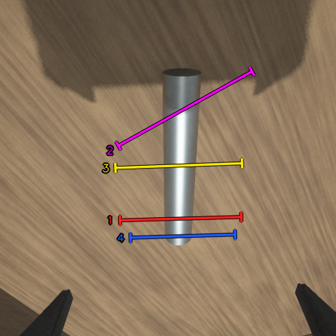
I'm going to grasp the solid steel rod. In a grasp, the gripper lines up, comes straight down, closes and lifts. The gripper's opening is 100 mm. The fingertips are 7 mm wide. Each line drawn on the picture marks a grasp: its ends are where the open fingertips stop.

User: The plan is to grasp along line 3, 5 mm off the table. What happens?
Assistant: It's held firmly, and lifts cleanly.
